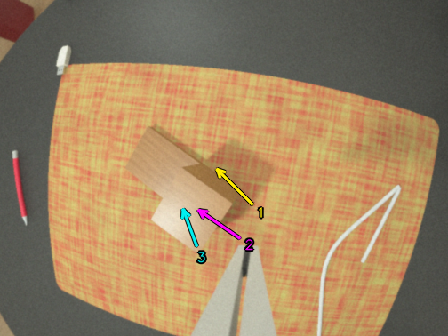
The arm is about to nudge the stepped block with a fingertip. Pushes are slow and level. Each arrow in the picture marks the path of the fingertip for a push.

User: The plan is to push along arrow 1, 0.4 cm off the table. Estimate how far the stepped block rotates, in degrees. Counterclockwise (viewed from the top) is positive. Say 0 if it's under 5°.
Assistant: 29
